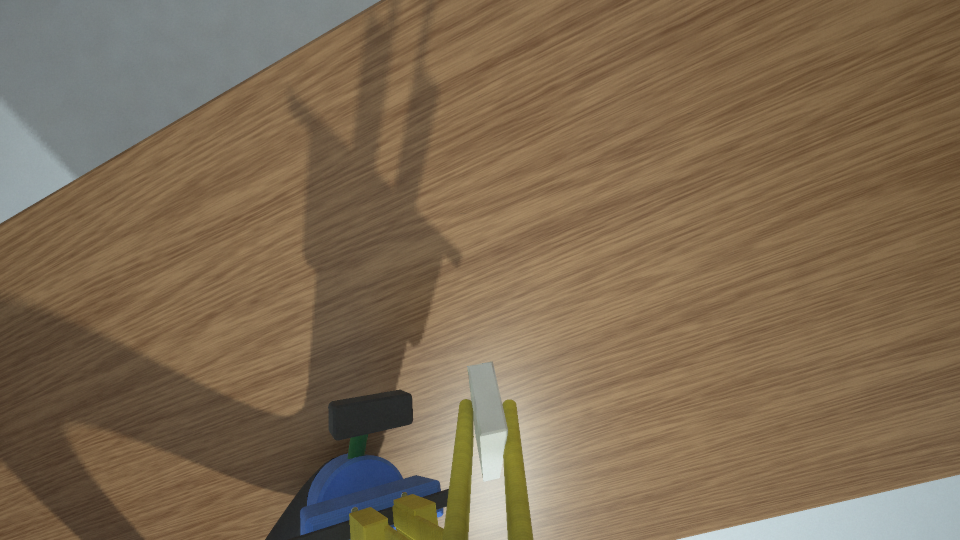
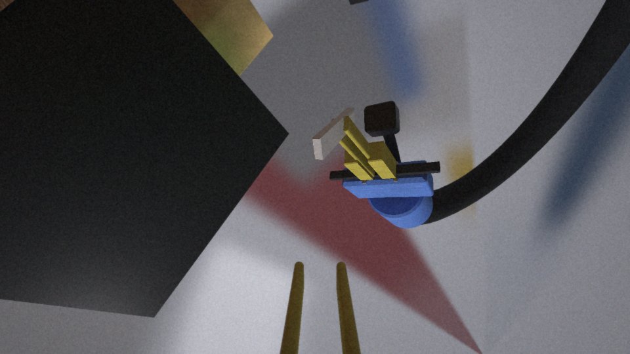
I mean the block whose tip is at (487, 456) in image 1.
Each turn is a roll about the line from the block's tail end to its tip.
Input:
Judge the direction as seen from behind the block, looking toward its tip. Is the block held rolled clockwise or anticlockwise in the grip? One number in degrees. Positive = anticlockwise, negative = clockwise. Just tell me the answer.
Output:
12
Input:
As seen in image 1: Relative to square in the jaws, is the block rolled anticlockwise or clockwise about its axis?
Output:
Anticlockwise
